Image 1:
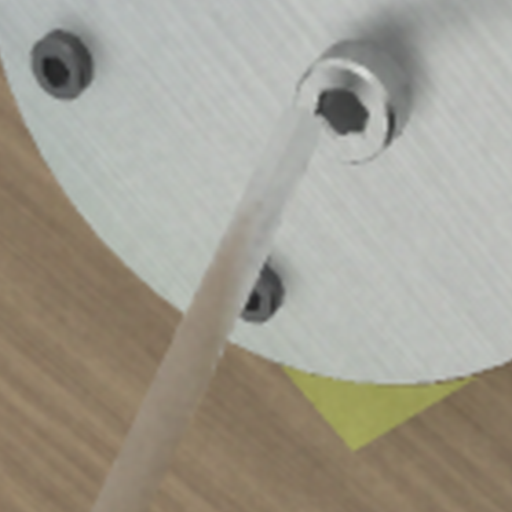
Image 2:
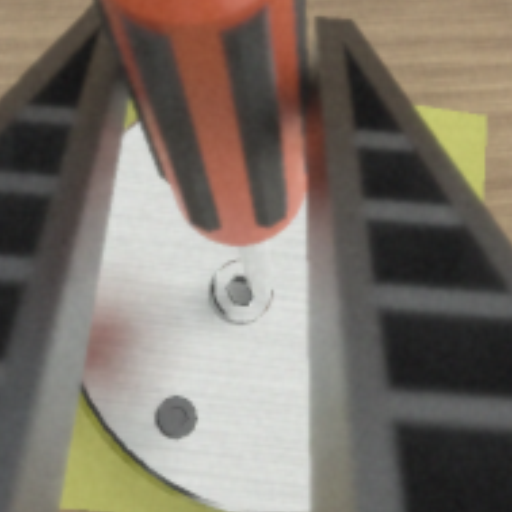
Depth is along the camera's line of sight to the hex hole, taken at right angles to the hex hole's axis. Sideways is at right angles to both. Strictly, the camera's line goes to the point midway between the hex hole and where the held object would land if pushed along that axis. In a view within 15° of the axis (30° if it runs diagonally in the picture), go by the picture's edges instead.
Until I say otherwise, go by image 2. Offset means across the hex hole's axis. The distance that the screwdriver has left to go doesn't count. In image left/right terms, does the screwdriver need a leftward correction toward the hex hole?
Yes
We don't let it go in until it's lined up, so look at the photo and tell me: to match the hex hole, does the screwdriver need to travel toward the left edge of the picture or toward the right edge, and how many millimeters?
Toward the left edge, 2 mm
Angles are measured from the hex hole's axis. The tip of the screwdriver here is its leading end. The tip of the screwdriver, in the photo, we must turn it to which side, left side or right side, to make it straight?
left
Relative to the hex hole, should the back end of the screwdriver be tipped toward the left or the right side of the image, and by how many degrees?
Toward the right side, 14 degrees
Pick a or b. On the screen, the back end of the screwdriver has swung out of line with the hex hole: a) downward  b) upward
b
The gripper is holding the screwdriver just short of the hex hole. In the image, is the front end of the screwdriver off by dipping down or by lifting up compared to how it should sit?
down
